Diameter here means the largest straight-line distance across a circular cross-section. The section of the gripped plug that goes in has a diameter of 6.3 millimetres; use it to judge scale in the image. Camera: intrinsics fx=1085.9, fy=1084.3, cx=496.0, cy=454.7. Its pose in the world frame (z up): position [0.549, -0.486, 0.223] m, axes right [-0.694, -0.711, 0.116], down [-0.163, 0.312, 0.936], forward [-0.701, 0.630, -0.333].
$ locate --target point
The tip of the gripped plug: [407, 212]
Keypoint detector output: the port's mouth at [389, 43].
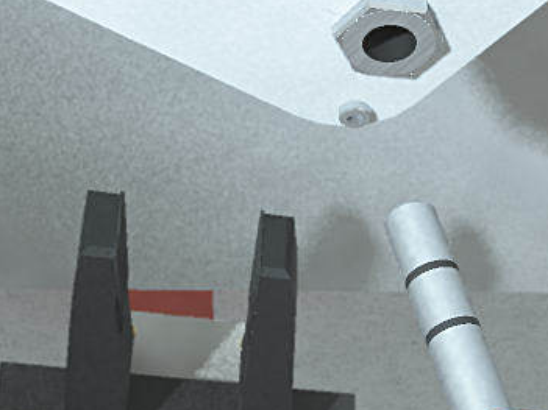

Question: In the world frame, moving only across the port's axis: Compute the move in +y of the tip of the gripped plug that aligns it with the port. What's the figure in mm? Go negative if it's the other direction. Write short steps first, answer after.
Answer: Move right ≈ -0.1 mm, along [-0.71, -0.70, 0.00]
Move away from the camera ≈ -1.5 mm, along [-0.70, 0.71, 0.00]
y: -0.1 × -0.7 + -1.5 × 0.71 = -1.0 mm
Answer: -1.0
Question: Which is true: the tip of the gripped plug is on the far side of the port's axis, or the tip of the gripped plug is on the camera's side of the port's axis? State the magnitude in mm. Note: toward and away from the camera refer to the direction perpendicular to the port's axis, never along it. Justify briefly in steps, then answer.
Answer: Leading end at [407, 212], port at [389, 43]
Gap along the axis ≈ 23.1 mm
Pushed straight in, it lands at [390, 52]
Its miss has a component of 8.4 px away from the camera
Scale that way ≈ 5.63 px/mm
Offset = 8.4 / 5.63 = 1.5 mm
Answer: 1.5 mm to the far side
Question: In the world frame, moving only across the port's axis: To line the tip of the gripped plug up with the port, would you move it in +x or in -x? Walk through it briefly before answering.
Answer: Move right ≈ -0.1 mm, along [-0.71, -0.70, 0.00]
Move away from the camera ≈ -1.5 mm, along [-0.70, 0.71, 0.00]
x: -0.1 × -0.71 + -1.5 × -0.7 = 1.1 mm
Answer: +x
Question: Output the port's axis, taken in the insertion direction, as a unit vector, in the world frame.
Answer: [0.00, 0.00, -1.00]
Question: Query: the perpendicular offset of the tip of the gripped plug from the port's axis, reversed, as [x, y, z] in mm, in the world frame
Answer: [1.1, -1.0, 0.0]
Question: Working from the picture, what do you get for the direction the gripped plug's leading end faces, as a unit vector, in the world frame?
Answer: [0.14, 0.17, -0.98]
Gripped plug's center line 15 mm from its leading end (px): [448, 320]
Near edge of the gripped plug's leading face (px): [406, 201]
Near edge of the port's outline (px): [387, 24]
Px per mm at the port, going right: 8.2
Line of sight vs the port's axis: 49°
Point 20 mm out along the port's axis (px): [403, 182]
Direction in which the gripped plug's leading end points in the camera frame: [-0.33, -0.88, 0.33]
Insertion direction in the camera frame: [-0.12, -0.94, 0.33]
